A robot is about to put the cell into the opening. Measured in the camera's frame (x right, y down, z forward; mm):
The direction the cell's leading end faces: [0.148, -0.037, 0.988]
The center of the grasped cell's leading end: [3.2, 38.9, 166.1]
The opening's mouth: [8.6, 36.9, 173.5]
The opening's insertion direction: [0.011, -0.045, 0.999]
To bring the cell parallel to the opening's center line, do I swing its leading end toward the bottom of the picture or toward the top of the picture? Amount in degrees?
0.4 degrees up
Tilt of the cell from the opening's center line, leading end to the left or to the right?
Right
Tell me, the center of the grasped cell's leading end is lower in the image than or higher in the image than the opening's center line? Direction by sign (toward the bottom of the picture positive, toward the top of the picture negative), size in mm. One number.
+1.6
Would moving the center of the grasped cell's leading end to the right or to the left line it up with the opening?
Right
